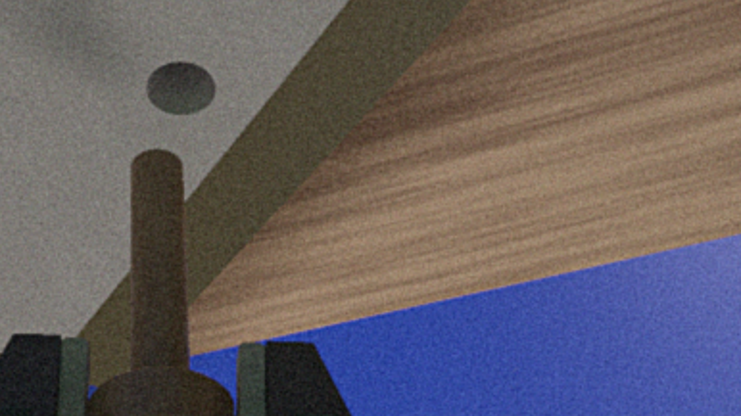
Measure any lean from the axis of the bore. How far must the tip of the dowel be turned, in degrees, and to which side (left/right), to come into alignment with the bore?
2.2 degrees, right
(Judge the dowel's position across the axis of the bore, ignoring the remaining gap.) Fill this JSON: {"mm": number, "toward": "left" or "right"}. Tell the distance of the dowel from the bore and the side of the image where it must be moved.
{"mm": 2.3, "toward": "right"}
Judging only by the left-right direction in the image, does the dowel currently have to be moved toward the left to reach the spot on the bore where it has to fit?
No
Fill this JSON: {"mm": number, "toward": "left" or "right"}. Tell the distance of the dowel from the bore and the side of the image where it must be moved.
{"mm": 2.3, "toward": "right"}
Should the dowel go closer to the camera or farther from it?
Closer
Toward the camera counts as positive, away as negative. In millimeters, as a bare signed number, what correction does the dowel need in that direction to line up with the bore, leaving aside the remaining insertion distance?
3.7
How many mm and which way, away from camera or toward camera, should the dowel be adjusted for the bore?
3.7 mm toward the camera.
